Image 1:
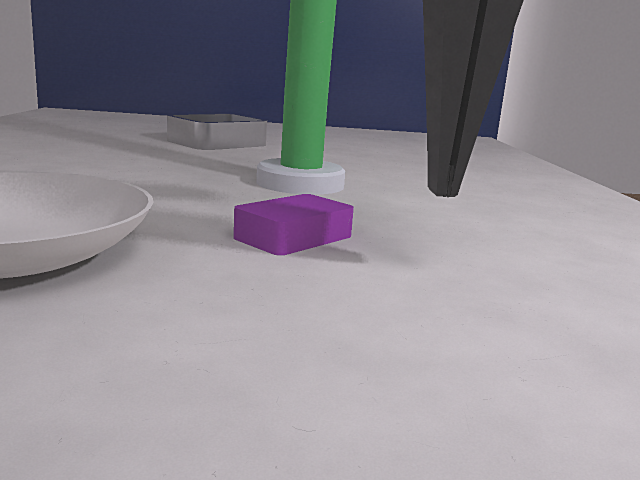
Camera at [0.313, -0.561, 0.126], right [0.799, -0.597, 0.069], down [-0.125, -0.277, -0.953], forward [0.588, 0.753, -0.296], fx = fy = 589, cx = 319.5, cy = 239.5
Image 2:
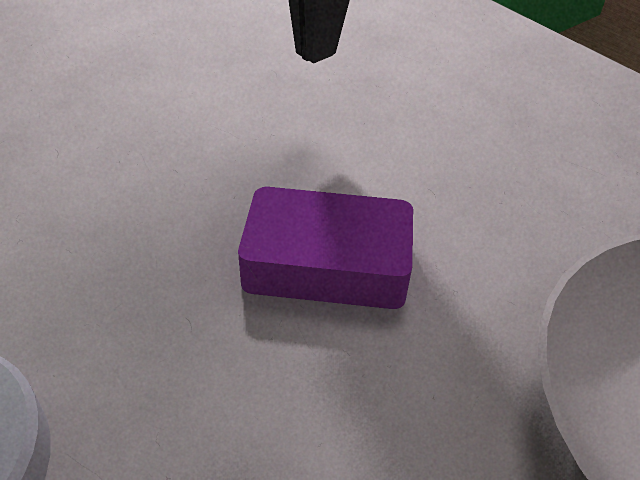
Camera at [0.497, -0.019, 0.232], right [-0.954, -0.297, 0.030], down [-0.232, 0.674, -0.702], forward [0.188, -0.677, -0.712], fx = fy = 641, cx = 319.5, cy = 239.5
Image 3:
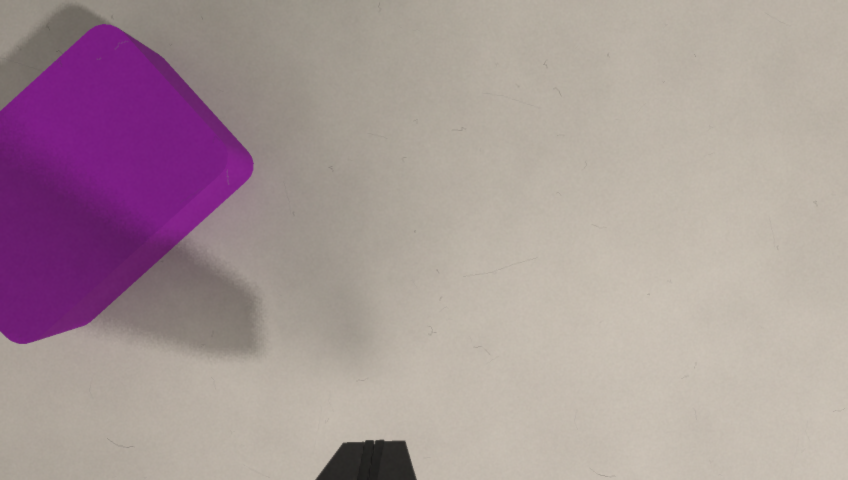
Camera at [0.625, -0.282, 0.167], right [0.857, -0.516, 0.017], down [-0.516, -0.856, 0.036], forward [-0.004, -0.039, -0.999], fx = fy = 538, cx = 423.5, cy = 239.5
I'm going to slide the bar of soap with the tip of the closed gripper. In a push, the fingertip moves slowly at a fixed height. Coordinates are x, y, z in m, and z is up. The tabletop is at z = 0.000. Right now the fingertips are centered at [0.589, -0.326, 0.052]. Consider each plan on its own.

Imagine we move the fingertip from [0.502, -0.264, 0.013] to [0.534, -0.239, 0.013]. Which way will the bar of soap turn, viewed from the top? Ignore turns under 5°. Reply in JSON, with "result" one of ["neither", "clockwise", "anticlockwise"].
{"result": "neither"}

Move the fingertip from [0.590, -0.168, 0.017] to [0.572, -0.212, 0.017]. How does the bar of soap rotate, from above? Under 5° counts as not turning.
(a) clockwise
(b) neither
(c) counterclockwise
a

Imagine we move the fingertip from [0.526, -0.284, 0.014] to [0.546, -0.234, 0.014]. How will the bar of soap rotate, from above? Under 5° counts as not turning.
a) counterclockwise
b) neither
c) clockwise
c

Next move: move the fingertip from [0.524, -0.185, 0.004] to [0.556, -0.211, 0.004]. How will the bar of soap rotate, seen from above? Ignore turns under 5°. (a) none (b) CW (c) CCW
b

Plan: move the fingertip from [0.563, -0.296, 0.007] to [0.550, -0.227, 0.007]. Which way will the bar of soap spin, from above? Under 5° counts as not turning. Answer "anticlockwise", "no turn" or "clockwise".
no turn

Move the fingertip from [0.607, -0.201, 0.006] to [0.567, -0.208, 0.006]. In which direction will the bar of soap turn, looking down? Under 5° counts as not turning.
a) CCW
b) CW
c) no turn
a

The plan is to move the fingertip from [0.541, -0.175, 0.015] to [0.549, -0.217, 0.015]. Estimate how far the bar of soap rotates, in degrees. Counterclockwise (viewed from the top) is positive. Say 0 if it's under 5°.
0

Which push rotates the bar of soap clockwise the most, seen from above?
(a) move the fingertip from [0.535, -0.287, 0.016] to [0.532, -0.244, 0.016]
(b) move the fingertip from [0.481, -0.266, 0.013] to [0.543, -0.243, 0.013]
(a)

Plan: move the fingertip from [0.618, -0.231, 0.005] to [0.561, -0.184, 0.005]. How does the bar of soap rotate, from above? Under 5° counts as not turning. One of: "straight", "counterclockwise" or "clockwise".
counterclockwise

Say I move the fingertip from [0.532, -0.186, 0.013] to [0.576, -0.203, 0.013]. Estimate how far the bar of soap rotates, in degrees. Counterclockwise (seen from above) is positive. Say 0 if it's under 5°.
-21

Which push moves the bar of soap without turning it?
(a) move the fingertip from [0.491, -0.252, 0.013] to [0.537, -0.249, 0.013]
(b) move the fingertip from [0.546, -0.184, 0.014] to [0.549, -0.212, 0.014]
(b)

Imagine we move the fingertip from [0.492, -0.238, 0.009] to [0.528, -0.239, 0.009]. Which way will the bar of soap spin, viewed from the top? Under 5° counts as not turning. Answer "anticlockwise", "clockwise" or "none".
anticlockwise

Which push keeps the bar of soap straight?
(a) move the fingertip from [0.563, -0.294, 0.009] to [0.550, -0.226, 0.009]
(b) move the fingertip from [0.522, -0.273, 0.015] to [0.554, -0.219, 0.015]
(a)
